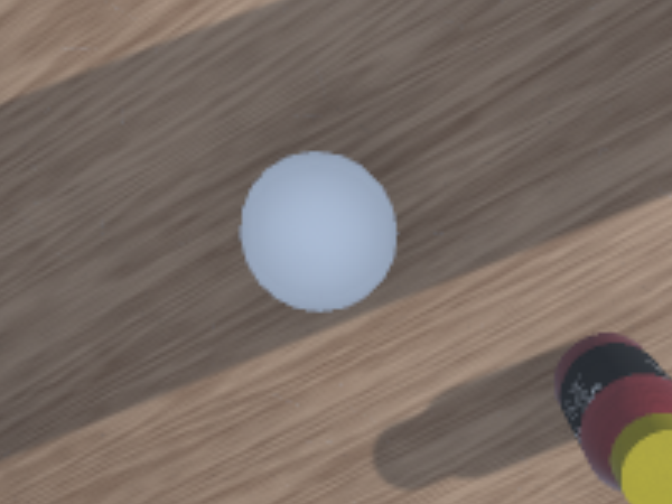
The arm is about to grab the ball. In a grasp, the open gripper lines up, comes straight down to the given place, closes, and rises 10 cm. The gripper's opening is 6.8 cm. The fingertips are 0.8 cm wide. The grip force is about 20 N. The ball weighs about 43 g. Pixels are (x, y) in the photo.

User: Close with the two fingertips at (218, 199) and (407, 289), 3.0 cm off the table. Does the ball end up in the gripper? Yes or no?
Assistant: Yes
